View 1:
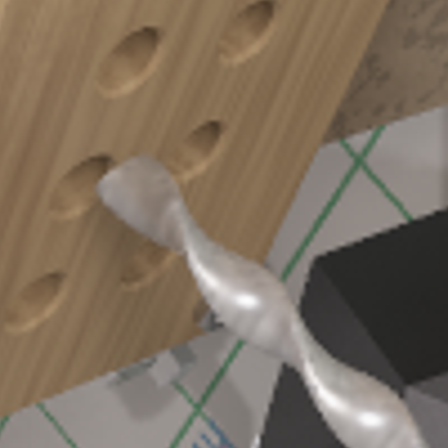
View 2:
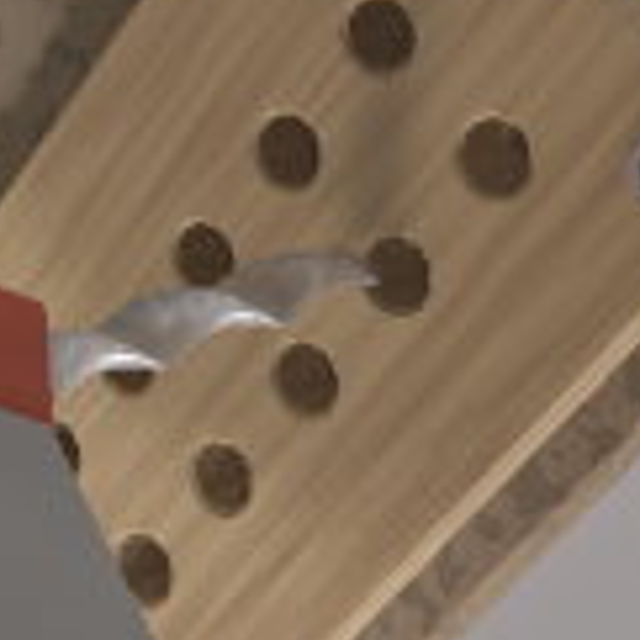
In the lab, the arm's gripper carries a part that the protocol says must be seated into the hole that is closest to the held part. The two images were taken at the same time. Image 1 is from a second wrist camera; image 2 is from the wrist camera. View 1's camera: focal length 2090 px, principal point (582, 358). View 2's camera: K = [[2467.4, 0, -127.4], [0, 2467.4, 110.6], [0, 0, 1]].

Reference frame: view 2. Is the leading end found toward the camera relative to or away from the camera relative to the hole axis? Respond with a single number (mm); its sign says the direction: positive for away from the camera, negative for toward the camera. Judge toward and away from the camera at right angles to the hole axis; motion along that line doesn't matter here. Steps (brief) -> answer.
View 2: leading end at (351, 266), hole at (394, 273)
View 1: leading end at (122, 172), hole at (82, 188)
Let g be the gap along the axis, d the offset away from view 2's camera, and s the offset downward in view 2
s ≈ -1.7 mm
In view 2 it looks 3.0 mm out along the axis: 0.58 g + 0.81 d + 0.01 s = 3.0
In view 1 it looks 1.4 mm out along the axis: 0.88 g - 0.15 d - 0.44 s = 1.4
Solving: g = 1.2 mm, d = 2.8 mm
Answer: 2.8
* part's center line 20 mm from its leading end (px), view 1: (281, 331)
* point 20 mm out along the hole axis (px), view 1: (241, 347)
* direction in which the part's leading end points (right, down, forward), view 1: [-0.70, -0.66, 0.26]
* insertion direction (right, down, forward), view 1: [-0.70, -0.66, 0.26]
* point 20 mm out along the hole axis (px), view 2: (244, 326)
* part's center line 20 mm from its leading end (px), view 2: (198, 318)
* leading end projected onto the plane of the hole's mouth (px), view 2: (359, 263)
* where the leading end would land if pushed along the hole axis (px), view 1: (113, 163)
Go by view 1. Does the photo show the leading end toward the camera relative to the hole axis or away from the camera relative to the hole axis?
away
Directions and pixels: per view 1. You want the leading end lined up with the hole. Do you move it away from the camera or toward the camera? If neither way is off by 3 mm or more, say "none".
none
